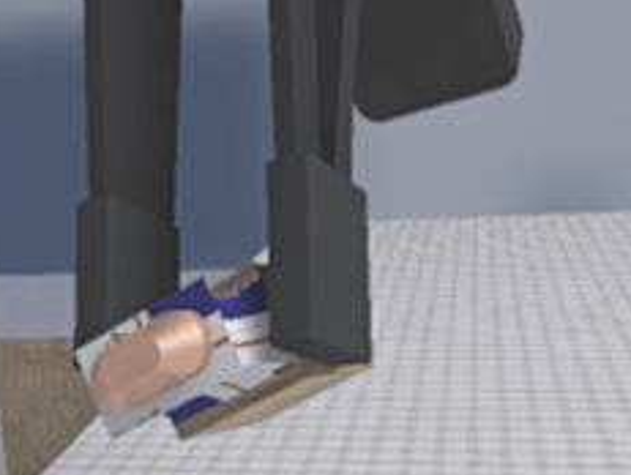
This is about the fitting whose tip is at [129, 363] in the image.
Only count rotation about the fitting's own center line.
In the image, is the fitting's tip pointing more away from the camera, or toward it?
Toward
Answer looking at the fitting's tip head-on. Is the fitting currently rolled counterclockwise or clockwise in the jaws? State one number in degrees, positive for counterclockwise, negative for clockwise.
19
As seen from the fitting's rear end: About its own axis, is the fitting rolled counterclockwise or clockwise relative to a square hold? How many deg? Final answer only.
Clockwise, 19 degrees
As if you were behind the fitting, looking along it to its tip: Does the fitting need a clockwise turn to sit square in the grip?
No
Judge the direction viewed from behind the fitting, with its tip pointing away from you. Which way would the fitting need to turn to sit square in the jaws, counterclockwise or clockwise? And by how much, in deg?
Counterclockwise, 19 degrees
